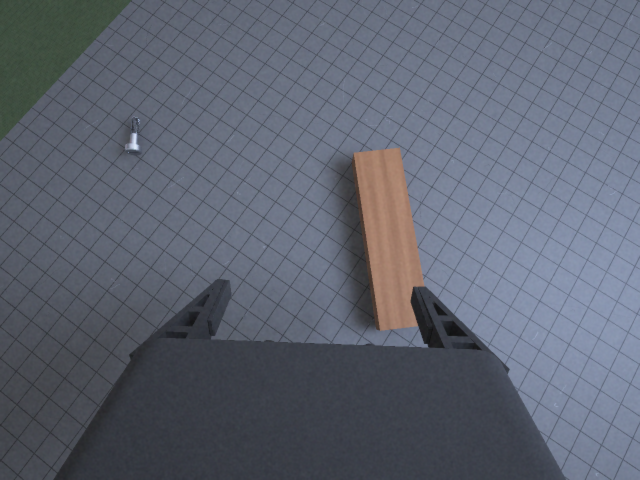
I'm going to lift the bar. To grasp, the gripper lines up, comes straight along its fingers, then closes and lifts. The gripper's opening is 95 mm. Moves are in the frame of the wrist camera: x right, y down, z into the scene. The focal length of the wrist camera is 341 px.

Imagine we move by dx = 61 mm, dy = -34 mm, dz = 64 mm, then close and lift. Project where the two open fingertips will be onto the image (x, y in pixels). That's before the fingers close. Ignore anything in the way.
[340, 227] and [473, 232]

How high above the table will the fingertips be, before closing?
9 mm

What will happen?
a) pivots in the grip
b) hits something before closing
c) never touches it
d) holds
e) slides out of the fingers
d
